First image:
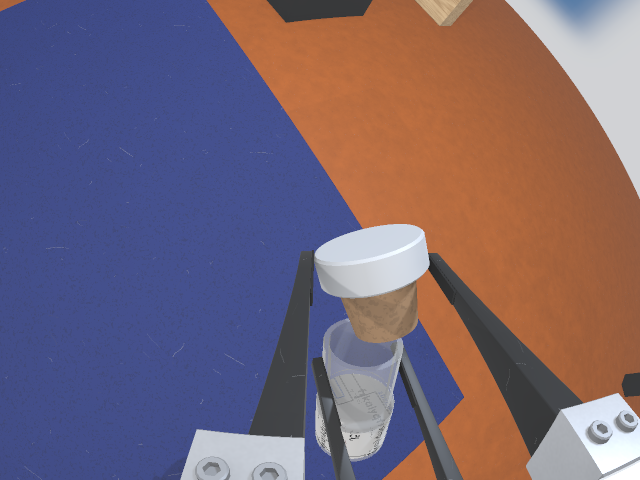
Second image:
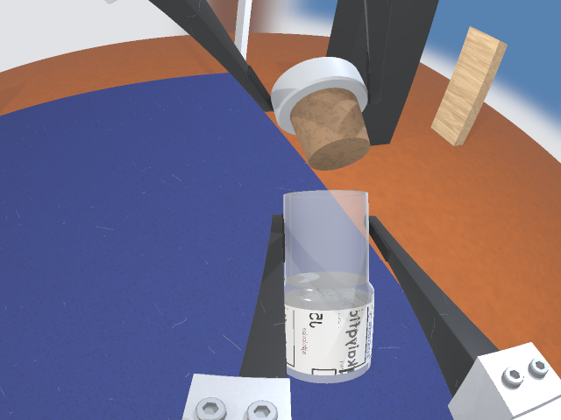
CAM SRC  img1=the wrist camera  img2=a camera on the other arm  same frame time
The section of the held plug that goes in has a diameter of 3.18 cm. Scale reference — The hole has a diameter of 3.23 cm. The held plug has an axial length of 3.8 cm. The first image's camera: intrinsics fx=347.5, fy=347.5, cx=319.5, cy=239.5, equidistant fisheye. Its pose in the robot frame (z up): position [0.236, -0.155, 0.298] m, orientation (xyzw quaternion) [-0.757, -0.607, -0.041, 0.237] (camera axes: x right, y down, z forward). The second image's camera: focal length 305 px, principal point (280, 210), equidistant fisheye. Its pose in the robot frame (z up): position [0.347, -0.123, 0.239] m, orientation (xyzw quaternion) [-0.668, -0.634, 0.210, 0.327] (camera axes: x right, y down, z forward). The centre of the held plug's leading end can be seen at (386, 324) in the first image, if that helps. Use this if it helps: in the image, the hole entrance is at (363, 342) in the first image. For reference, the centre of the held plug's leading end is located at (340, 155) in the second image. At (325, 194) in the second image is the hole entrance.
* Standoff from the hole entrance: 16 mm
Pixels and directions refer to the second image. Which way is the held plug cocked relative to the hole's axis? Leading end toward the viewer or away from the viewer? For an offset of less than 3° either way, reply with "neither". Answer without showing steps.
Toward
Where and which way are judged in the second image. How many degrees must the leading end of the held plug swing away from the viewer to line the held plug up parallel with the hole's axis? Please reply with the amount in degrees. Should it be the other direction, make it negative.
14
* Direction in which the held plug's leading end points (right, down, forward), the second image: [0.22, 0.93, -0.31]
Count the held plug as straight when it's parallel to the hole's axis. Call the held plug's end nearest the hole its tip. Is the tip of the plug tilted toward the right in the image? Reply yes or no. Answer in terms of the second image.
yes
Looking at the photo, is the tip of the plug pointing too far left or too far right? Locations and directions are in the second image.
It's pointing too far right.
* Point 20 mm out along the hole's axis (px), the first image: (367, 308)
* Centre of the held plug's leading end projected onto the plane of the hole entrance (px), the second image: (341, 192)
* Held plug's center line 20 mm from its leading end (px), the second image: (326, 117)
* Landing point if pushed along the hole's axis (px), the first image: (381, 351)
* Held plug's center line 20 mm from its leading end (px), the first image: (377, 282)
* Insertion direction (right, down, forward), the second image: [0.02, 1.00, -0.04]
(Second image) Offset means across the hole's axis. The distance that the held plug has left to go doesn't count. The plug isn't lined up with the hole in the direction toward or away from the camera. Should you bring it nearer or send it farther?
Farther
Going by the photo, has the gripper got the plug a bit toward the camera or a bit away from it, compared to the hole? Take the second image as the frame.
A bit toward the camera, 7 mm.
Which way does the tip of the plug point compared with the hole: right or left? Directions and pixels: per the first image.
Right
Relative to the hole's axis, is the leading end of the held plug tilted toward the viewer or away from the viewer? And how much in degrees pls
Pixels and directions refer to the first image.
8° toward
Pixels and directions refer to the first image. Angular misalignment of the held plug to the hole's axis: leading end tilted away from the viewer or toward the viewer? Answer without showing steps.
Toward
